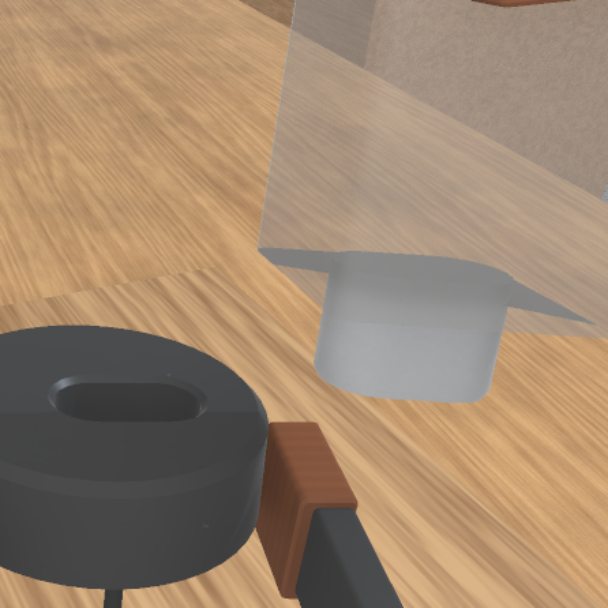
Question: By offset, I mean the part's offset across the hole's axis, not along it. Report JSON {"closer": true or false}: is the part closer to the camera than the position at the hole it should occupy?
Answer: {"closer": true}
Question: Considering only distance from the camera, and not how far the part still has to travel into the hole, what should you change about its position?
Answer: Move it farther from the camera
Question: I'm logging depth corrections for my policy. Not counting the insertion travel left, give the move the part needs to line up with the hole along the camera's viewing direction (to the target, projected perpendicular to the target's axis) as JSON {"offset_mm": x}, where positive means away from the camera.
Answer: {"offset_mm": 7.4}
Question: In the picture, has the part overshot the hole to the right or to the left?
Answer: It has overshot to the right.
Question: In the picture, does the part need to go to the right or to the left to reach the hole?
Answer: It needs to go to the left.
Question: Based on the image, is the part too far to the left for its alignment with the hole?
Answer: No
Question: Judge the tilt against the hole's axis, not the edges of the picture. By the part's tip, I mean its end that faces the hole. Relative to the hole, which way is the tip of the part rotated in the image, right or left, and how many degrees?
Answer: Left, 2 degrees
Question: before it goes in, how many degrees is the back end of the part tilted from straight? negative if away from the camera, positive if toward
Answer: -5°
